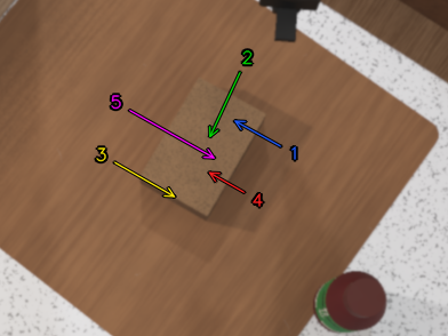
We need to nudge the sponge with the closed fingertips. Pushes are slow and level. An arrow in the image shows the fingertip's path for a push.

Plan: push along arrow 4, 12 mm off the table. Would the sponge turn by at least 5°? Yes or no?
Yes
